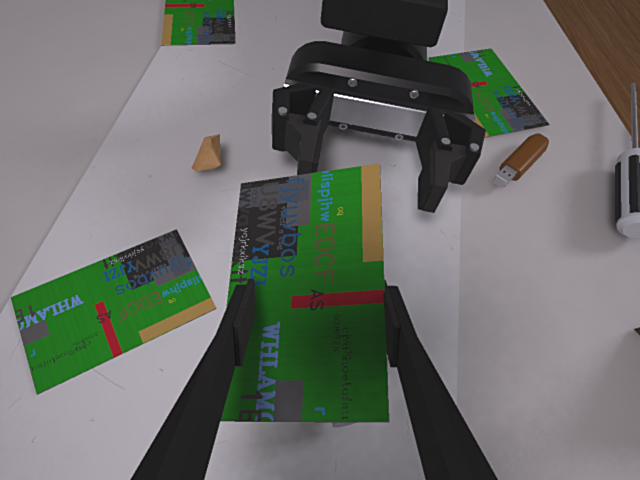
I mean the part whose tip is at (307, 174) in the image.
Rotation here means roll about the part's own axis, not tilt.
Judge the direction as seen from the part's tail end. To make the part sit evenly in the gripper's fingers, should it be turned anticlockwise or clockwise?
Clockwise

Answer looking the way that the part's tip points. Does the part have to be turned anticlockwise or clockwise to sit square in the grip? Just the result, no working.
Clockwise
